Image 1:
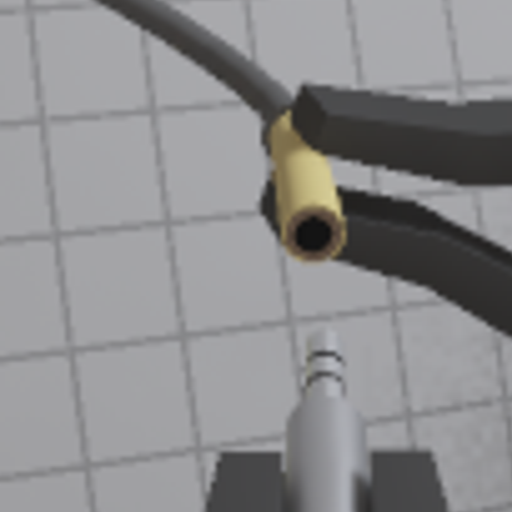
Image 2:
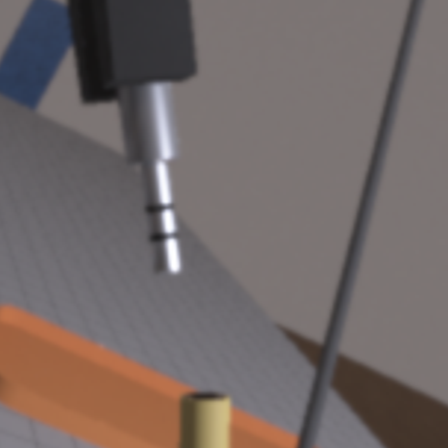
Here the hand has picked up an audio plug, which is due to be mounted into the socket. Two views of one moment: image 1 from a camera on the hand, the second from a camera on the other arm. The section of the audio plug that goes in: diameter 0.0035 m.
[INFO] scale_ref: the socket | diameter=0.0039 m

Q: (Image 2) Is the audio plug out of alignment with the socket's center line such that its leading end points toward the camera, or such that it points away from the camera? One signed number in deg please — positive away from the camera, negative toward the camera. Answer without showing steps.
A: -1
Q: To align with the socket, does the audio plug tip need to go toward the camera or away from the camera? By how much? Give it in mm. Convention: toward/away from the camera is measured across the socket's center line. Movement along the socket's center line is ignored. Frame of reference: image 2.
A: 1.6 mm away
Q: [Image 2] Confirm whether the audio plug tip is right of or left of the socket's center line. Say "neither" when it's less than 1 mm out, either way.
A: Left
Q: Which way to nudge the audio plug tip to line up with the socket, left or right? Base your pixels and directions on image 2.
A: Right
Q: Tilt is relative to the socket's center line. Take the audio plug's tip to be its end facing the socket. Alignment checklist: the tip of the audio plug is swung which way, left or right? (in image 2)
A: right
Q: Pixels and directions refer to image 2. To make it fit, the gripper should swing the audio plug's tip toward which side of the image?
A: Left
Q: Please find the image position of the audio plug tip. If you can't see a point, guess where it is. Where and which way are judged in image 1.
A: [324, 342]
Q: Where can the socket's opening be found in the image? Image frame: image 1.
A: [313, 234]
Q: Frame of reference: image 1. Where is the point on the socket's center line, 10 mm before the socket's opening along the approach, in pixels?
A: [320, 269]
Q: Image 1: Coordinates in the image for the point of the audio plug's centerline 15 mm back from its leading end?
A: [325, 435]
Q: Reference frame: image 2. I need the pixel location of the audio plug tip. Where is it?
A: [168, 274]
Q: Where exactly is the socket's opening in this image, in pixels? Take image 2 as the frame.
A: [204, 396]
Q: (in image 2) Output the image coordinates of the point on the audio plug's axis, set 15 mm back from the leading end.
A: [152, 154]
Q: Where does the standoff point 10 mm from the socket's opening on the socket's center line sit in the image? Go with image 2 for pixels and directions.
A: [205, 318]
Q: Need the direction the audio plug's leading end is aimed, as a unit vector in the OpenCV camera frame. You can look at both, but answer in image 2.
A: [0.13, 0.98, 0.16]
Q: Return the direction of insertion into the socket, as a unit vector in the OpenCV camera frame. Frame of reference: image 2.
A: [-0.02, 0.99, 0.17]
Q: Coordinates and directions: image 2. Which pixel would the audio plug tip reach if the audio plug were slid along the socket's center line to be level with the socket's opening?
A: [166, 398]
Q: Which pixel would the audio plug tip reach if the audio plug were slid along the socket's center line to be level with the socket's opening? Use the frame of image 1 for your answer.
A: [313, 281]
